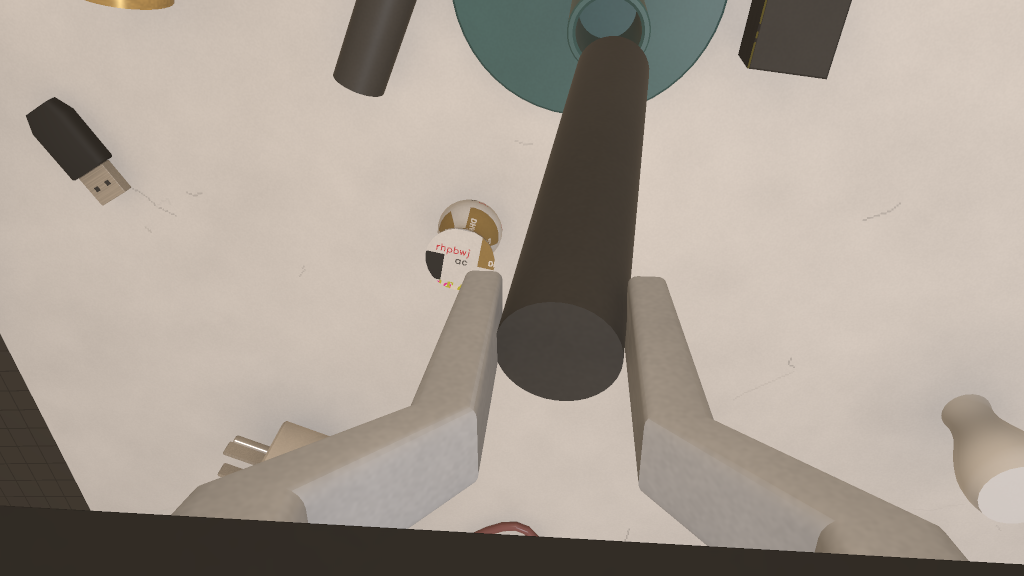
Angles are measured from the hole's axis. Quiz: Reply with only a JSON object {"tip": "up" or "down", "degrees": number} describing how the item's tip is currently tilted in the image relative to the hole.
{"tip": "up", "degrees": 7}

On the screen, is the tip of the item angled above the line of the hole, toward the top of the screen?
Yes

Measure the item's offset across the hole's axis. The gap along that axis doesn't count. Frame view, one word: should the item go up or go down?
up

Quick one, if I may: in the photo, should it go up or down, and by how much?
Up, 3.8 mm

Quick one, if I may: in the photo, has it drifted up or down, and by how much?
Down, 3.8 mm

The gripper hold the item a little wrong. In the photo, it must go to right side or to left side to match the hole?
Left side

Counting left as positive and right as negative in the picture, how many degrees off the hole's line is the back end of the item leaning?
4°

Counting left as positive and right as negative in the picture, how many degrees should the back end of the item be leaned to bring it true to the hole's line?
-4°
